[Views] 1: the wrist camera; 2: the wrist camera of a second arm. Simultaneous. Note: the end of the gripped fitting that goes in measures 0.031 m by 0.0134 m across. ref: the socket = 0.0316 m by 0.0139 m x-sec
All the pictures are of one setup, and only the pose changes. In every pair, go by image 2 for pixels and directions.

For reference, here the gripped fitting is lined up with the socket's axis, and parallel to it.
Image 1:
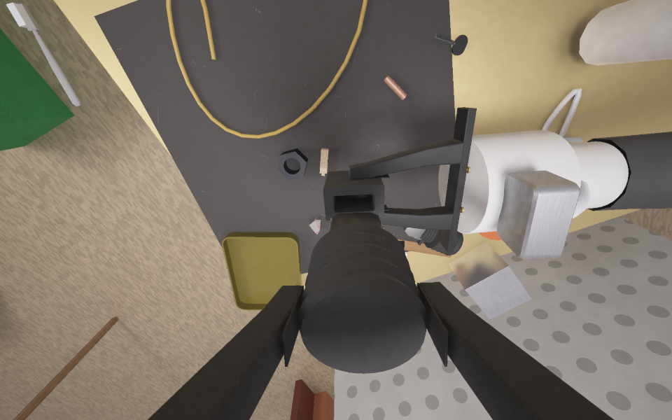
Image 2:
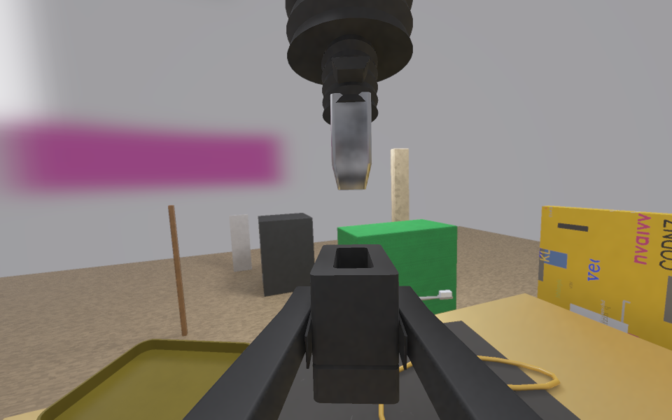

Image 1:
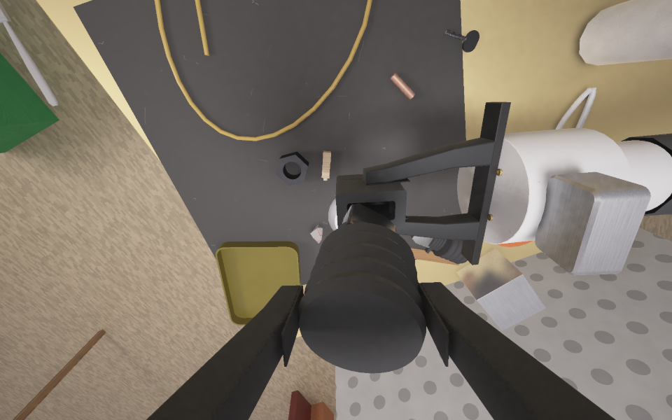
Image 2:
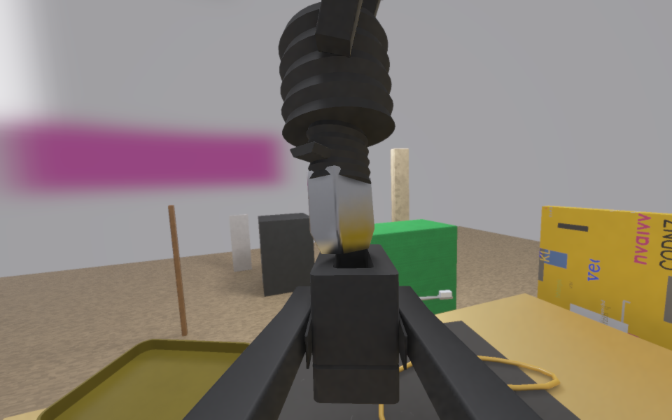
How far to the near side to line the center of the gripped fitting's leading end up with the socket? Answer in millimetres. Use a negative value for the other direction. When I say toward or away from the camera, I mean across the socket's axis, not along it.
1.0

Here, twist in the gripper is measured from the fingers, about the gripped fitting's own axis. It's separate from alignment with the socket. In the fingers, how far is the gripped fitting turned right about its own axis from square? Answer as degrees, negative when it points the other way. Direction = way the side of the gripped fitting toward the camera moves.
-29

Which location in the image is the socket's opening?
(352, 256)

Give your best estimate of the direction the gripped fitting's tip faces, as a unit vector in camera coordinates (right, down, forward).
[0.06, 0.99, -0.09]

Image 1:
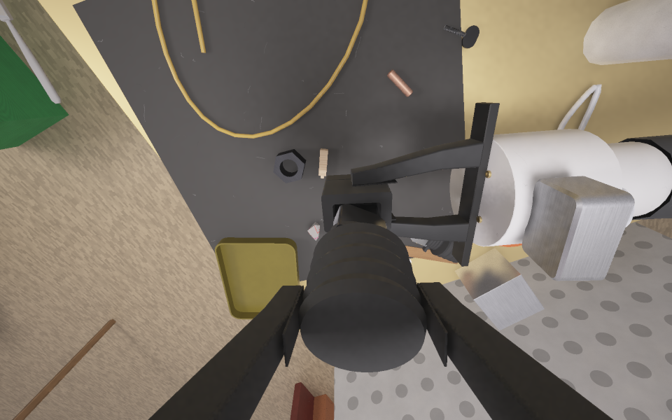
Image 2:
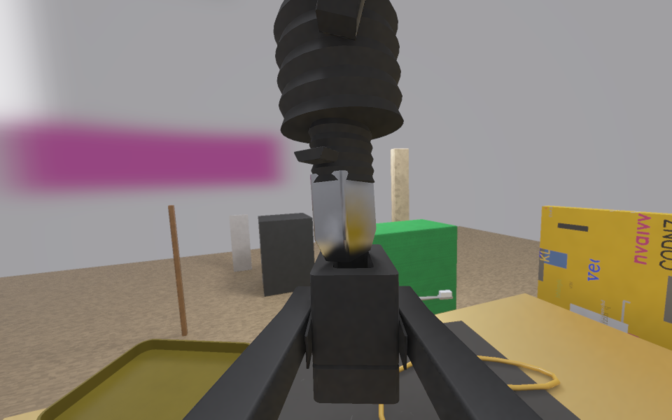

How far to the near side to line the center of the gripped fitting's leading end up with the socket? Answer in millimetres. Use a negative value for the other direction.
-1.8

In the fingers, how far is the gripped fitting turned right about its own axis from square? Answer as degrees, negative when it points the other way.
-25

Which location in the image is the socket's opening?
(352, 256)

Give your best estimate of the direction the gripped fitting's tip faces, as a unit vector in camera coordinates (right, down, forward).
[0.06, 1.00, 0.03]

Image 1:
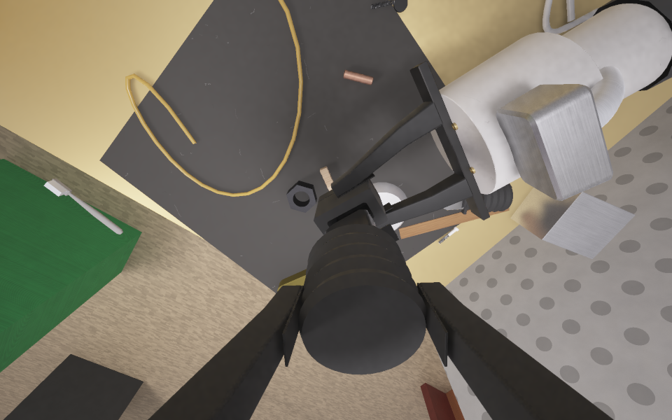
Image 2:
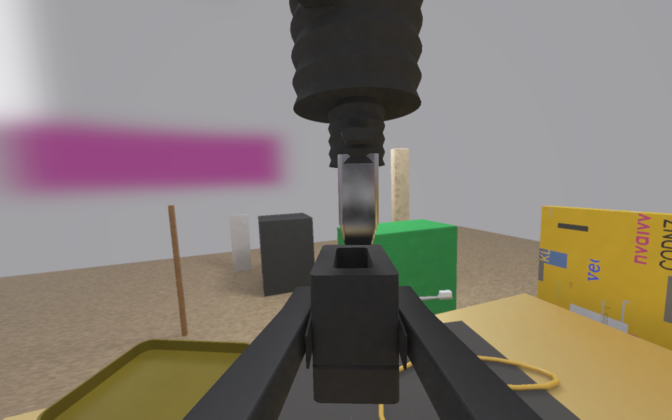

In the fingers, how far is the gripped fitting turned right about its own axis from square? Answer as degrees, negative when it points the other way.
28

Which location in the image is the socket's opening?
(352, 256)

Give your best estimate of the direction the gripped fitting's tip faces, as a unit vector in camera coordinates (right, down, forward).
[0.02, 0.99, 0.12]
